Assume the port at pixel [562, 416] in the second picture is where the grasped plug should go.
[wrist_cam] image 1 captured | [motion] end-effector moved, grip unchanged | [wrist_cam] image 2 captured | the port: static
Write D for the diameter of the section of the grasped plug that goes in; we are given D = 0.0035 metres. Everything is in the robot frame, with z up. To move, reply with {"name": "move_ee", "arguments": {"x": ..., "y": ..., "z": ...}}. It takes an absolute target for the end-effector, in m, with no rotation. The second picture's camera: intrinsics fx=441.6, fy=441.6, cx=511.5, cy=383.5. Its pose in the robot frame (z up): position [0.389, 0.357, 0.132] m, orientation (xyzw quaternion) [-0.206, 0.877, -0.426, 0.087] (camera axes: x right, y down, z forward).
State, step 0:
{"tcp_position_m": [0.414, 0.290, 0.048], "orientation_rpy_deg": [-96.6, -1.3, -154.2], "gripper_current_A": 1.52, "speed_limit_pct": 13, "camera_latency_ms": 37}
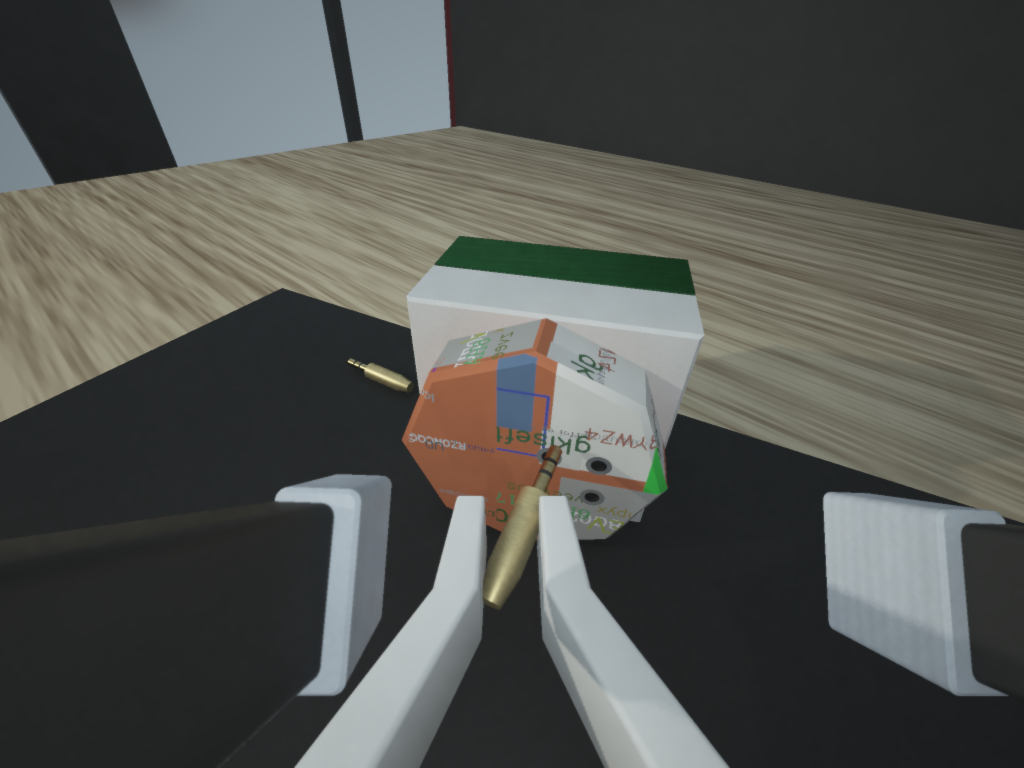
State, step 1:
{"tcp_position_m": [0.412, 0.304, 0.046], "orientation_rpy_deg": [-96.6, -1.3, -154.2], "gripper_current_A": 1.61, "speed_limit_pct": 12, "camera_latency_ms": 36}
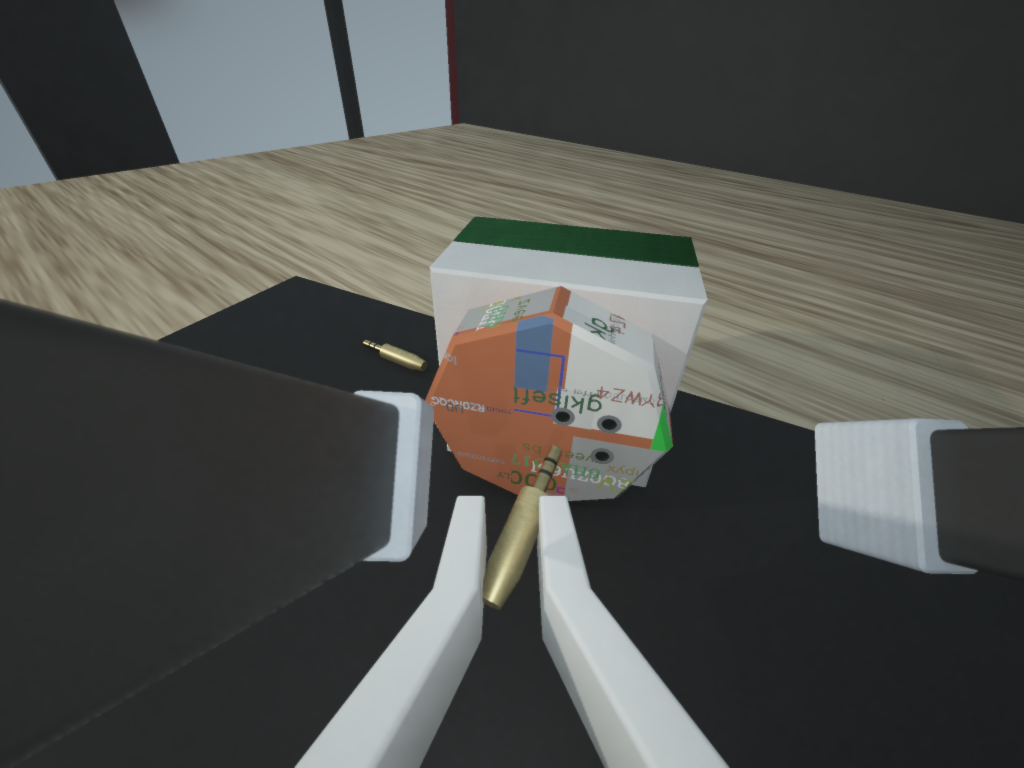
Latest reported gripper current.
1.61 A
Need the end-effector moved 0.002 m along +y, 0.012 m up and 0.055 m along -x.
{"name": "move_ee", "arguments": {"x": 0.357, "y": 0.306, "z": 0.058}}
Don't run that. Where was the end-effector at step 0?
[0.414, 0.290, 0.048]
